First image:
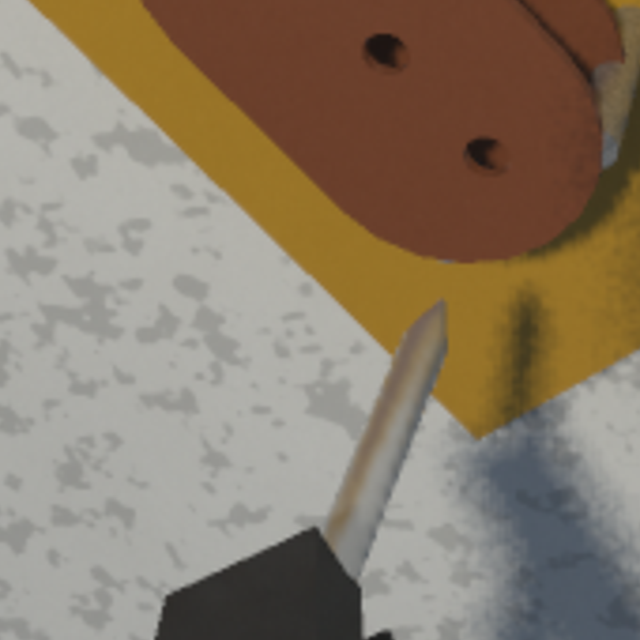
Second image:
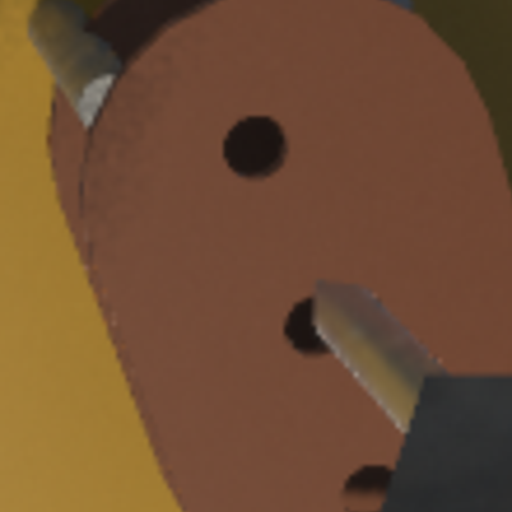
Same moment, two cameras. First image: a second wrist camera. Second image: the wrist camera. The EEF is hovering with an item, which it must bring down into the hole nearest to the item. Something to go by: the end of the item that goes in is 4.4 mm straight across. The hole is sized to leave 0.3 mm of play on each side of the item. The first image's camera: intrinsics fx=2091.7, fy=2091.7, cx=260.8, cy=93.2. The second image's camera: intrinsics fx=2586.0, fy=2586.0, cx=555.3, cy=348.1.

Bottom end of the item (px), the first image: (442, 301)
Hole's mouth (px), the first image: (487, 157)
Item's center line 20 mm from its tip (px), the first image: (384, 443)
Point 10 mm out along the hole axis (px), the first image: (467, 211)
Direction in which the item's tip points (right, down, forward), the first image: [0.32, -0.54, 0.78]
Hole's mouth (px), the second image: (255, 147)
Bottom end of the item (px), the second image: (318, 284)
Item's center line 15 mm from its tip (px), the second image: (387, 360)
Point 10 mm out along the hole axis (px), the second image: (287, 184)
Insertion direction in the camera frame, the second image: [-0.33, -0.34, 0.88]
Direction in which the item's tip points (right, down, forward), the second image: [-0.36, -0.33, 0.87]
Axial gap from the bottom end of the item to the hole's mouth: 27.8 mm
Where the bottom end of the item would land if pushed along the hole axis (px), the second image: (227, 168)
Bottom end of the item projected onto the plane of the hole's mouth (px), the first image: (499, 140)

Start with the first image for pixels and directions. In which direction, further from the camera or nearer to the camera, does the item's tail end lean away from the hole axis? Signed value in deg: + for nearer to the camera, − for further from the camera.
-2

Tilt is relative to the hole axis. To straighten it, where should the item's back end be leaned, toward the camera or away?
It should be leaned toward the camera.

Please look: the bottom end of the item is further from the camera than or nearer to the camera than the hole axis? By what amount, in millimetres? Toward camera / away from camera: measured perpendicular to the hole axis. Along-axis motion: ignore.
2.6 mm nearer

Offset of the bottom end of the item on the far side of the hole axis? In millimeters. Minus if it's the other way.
-2.6

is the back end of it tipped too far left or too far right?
left

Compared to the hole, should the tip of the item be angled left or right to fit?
Left.
